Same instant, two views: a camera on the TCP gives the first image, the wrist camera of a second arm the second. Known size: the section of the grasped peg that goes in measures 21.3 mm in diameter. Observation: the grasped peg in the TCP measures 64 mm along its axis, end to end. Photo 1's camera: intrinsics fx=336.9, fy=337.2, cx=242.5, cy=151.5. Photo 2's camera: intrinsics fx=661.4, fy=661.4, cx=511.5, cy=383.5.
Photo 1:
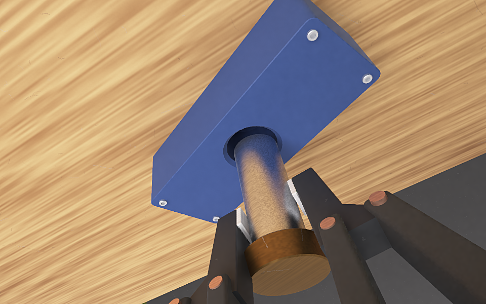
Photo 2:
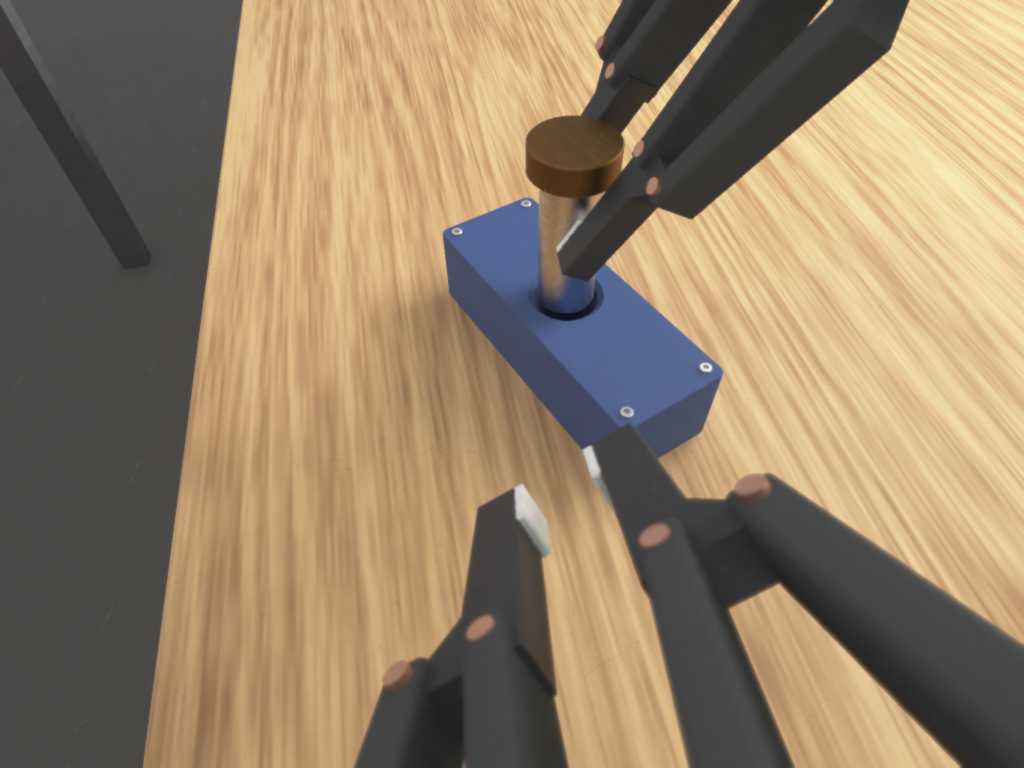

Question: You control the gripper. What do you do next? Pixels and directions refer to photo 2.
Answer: It's lined up and straight, so guide it straight in.
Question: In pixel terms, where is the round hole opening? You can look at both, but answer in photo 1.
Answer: [252, 148]
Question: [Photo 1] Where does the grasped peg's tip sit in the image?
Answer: [255, 150]
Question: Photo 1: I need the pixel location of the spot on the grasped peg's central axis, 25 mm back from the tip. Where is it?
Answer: [266, 191]
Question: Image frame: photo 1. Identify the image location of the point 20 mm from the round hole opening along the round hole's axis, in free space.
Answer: [261, 180]
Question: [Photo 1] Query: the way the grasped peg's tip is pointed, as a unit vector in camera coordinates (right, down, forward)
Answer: [-0.16, -0.70, 0.70]
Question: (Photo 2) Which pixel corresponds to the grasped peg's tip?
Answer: [564, 293]
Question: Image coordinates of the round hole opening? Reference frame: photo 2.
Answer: [565, 293]
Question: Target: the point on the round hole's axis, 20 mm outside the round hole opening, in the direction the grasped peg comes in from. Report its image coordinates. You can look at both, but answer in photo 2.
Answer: [568, 252]
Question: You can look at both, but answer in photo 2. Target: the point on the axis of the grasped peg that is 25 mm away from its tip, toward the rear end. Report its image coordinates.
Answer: [568, 241]
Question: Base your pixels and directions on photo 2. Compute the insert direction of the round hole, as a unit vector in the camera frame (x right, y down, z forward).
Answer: [0.01, 0.63, 0.78]
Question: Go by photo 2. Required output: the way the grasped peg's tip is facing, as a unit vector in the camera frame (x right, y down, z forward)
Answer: [0.01, 0.63, 0.78]
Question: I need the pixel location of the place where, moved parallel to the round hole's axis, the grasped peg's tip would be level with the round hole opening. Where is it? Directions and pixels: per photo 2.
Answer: [564, 295]
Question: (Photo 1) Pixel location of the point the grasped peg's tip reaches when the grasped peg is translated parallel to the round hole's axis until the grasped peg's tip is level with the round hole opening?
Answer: [255, 148]
